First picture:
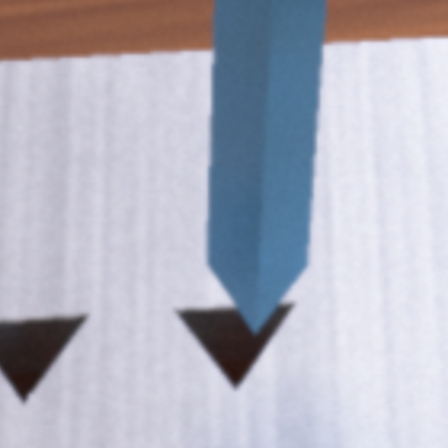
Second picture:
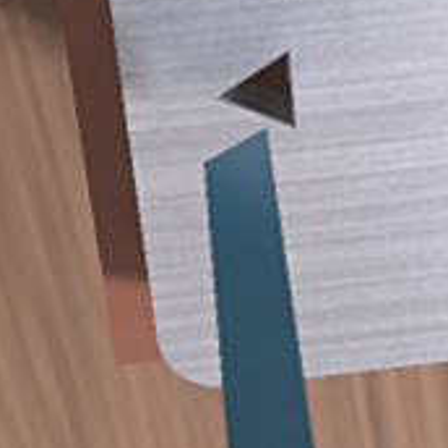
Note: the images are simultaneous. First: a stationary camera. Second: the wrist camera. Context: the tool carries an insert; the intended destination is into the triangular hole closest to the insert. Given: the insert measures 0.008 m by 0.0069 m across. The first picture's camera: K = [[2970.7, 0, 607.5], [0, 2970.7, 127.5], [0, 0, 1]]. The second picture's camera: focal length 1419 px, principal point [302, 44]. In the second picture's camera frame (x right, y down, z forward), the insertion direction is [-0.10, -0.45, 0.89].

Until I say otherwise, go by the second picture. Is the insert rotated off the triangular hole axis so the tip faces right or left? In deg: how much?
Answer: 0°
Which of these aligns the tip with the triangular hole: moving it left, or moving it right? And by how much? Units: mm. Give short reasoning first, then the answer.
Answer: Tip at [246, 159], triangular hole at [267, 92]
Gap along the axis ≈ 9.8 mm
Pushed straight in, it lands at [241, 113]
Its miss has a component of 28.6 px left
Scale that way ≈ 8.88 px/mm
Offset = 28.6 / 8.88 = 3.2 mm
So: Right, 3.2 mm
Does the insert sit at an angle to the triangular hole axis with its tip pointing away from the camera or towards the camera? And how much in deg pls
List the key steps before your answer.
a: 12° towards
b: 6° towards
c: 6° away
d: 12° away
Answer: Tip at [246, 159]
30 mm back along its center line: [272, 362]
If it were straight, that would be at [268, 338]
The difference has a component of 26.2 px away from the camera
At about 8.97 px/mm, that's 26.2 / 8.97 = 2.9 mm
Its tail end leans asin(2.9 / 30) = 6° that way, so its tip points towards the camera
So: b
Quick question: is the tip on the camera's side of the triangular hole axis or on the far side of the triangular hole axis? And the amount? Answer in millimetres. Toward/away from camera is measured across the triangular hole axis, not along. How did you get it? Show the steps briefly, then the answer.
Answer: The second picture: tip at [246, 159], triangular hole at [267, 92]
The first picture: tip at [256, 287], triangular hole at [235, 333]
Let g be the gap along the axis, d the offset away from the second picture's camera, and s the offset to the right in the second picture
s ≈ -3.2 mm
In the second picture it looks 6.6 mm out along the axis: 0.49 g + 0.87 d + 0.02 s = 6.6
In the first picture it looks 3.4 mm out along the axis: 0.61 g - 0.03 d + 0.79 s = 3.4
Solving: g = 9.8 mm, d = 2.1 mm
So: Far side, 2.1 mm
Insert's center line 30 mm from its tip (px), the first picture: [270, 22]
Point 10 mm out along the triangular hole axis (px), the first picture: [226, 256]
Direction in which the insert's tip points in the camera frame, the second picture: [-0.11, -0.54, 0.84]
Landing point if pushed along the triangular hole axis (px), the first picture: [264, 362]
